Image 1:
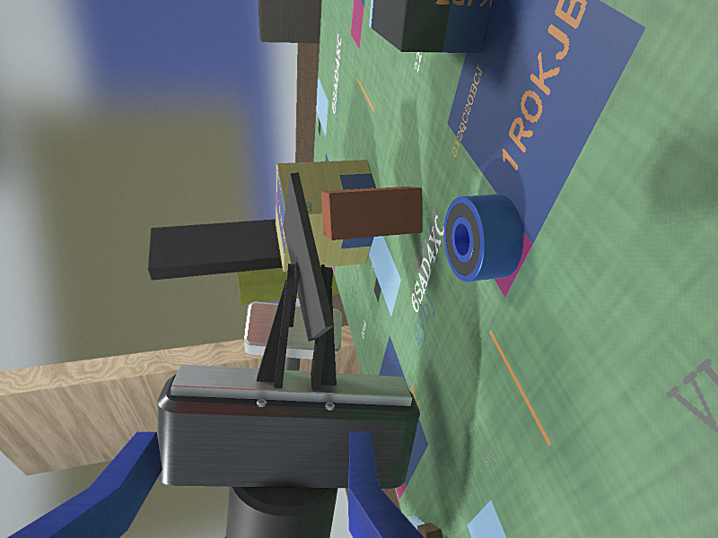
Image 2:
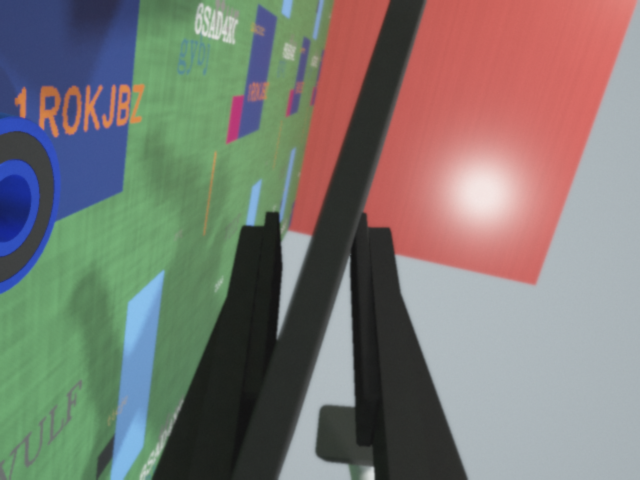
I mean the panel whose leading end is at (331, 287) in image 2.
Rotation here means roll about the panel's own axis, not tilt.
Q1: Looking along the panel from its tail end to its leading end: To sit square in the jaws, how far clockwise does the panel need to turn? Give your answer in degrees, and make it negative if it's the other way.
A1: -17
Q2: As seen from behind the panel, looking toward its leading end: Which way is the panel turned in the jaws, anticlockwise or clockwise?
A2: clockwise
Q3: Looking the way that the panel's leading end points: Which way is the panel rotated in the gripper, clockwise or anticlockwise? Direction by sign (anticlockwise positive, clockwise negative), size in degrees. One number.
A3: -17
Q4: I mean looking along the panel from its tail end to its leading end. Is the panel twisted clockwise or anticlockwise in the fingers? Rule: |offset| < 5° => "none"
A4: clockwise
